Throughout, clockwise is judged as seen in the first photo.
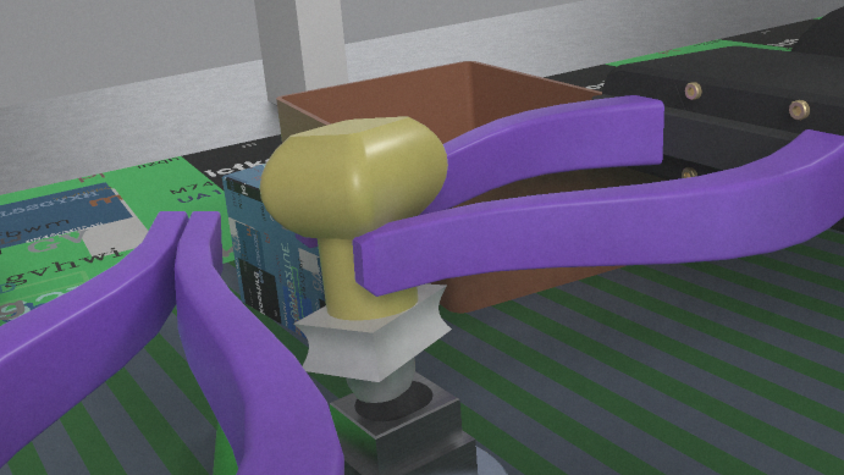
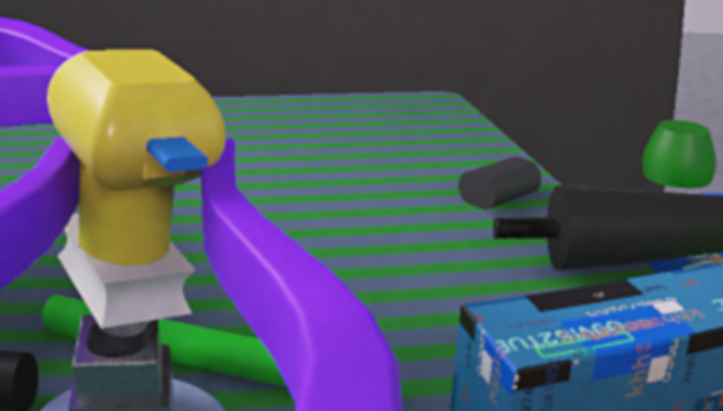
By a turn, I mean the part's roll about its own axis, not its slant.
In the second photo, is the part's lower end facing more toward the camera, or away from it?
away
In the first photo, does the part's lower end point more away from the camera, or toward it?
away
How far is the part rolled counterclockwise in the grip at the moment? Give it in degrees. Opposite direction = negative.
30.2
